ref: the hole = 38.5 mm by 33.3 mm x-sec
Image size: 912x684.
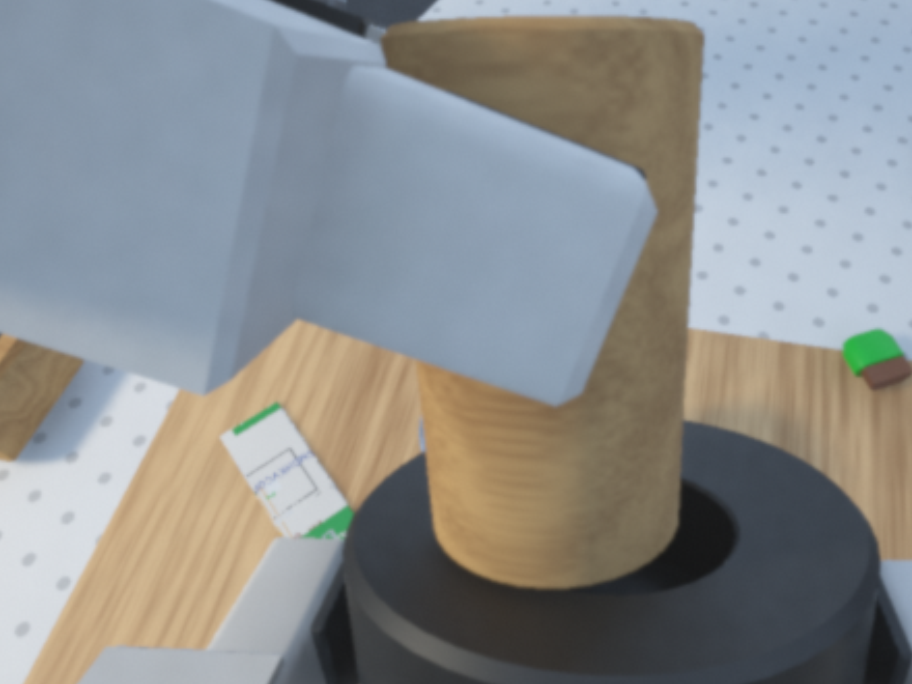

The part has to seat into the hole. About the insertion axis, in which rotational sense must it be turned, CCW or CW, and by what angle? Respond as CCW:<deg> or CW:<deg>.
CCW:16
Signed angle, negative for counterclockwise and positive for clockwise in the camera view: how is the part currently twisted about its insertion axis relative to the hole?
16°
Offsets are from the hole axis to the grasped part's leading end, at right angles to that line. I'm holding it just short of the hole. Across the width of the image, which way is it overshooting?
To the left.
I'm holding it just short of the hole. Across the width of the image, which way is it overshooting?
To the left.
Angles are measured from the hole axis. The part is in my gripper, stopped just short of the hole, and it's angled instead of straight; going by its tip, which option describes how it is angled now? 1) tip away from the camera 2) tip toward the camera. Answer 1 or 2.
1
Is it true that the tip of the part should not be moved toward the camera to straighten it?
No
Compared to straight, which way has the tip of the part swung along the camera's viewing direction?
Away from the camera
